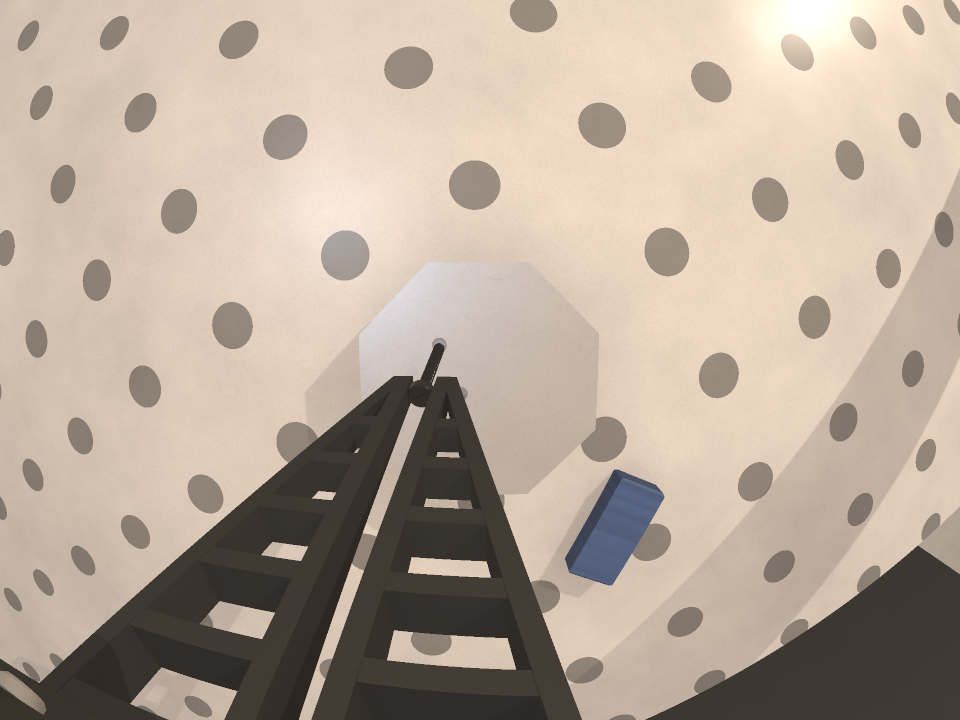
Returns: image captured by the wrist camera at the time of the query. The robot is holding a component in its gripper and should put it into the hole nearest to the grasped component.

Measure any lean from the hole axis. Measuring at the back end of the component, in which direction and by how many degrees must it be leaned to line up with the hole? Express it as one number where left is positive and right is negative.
-5.1°

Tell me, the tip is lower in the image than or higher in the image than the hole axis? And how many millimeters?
Higher, 0.1 mm

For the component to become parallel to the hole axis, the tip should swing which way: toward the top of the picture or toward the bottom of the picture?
Down

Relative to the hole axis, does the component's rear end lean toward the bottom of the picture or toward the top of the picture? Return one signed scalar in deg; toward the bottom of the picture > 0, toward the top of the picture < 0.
15.1

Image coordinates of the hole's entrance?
(439,345)

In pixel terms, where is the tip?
(439,347)

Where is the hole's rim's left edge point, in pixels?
(433,345)

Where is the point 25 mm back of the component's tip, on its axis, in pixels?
(422,391)

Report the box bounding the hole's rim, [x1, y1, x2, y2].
[433, 339, 445, 351]

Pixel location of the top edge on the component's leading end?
(439,342)

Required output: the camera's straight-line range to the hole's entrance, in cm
14.1 cm

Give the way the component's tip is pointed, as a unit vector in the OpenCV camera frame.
[0.08, -0.42, 0.91]

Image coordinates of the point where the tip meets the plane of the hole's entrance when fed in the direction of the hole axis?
(440,344)
